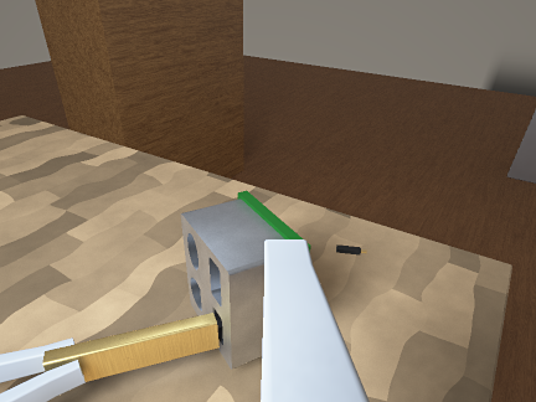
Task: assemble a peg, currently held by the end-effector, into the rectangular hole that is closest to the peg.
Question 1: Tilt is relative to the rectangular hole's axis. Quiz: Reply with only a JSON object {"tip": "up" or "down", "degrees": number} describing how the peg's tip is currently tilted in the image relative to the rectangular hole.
{"tip": "down", "degrees": 7.7}

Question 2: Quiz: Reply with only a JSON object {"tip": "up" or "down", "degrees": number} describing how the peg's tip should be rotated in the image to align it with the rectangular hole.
{"tip": "up", "degrees": 7.7}

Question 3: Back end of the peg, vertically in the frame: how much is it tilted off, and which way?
7.7°, up

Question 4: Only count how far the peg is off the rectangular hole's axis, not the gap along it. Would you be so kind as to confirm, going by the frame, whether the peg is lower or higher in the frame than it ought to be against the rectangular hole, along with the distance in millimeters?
Lower, 2.2 mm

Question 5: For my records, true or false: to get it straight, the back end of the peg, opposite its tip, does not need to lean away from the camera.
True

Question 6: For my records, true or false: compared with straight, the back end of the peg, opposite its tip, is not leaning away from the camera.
False

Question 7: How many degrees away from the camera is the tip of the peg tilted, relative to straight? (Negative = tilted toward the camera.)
-6.7°
